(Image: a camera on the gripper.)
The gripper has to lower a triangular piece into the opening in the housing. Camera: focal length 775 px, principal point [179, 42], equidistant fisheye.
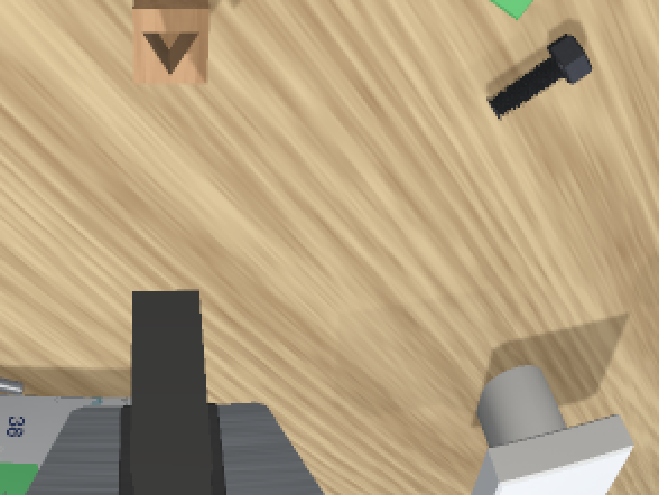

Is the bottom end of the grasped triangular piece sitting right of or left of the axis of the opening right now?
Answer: left
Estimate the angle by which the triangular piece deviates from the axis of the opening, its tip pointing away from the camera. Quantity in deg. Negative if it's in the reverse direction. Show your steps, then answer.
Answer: If it were straight, the triangular piece would be seen about 47° from end-on
It's seen about 47° from end-on
Its rear end leans 47 - 47 = 0°
So: 0
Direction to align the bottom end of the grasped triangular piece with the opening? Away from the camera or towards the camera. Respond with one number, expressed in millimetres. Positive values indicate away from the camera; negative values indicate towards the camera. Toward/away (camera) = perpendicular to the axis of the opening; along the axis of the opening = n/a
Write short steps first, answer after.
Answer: Tip at [166, 301], opening at [170, 47]
Gap along the axis ≈ 39.9 mm
Pushed straight in, it lands at [161, 138]
Its miss has a component of 90.6 px away from the camera
Scale that way ≈ 4.91 px/mm
Offset = 90.6 / 4.91 = 18.5 mm
So: -18.5
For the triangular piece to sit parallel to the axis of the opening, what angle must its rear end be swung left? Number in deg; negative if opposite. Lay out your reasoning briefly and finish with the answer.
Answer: Tip at [166, 301]
20 mm back along its center line: [169, 418]
If it were straight, that would be at [169, 418]
The difference has a component of 0.0 px left
At about 8.35 px/mm, that's 0.0 / 8.35 = 0.0 mm
Its rear end leans asin(0.0 / 20) = 0° that way
So: 0
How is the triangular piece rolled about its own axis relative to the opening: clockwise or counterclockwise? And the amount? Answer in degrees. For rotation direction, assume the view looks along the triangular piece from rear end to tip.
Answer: counterclockwise, 1°
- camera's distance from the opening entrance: 13.0 cm
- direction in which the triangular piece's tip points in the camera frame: [-0.03, -0.47, 0.88]
